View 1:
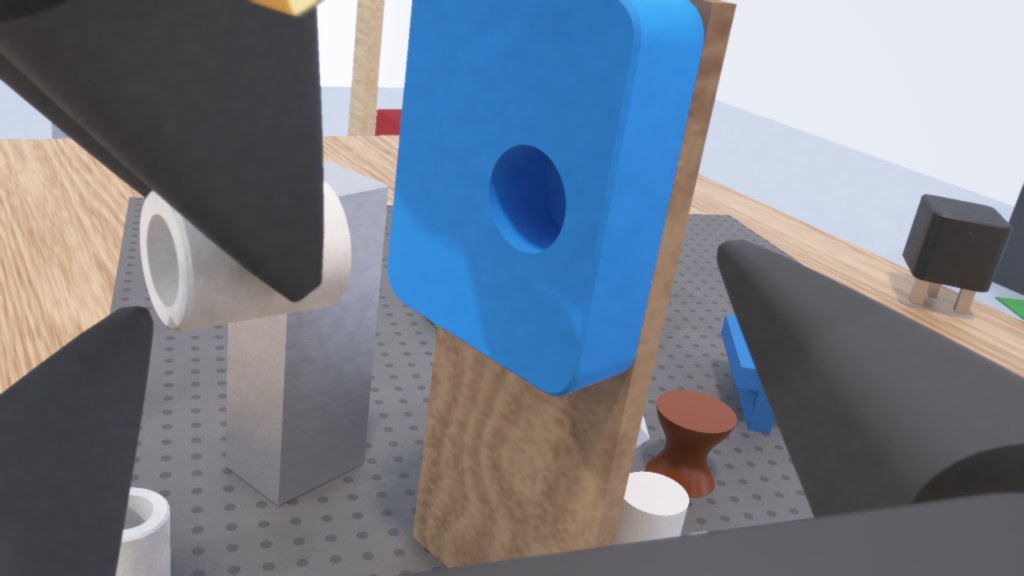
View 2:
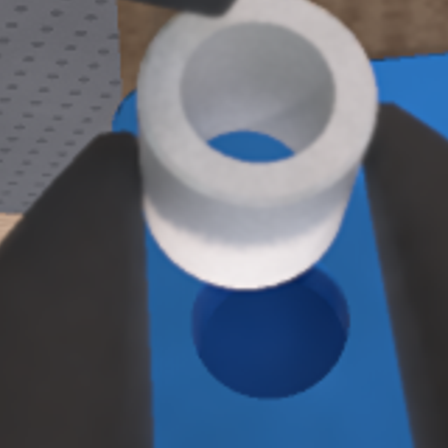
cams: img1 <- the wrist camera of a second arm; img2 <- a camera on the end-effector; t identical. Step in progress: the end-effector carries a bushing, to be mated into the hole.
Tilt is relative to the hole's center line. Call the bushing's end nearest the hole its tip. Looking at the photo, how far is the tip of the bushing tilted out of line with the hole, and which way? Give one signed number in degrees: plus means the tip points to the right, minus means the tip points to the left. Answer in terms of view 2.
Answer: -5°
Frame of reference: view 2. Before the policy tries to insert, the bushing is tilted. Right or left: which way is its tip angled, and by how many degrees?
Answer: Left, 5 degrees
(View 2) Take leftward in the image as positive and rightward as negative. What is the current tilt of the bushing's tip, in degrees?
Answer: 5°
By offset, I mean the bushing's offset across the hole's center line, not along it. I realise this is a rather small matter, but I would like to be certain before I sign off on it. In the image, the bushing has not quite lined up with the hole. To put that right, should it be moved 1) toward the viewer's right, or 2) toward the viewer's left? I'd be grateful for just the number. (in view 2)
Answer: 1
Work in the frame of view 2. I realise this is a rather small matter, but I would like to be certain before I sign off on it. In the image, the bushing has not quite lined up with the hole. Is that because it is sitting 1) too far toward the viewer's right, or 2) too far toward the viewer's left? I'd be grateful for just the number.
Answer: 2
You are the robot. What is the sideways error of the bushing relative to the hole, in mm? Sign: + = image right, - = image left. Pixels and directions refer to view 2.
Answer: -1 mm
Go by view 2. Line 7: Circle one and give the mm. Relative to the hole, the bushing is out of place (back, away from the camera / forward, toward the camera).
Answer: Back, away from the camera, 1 mm
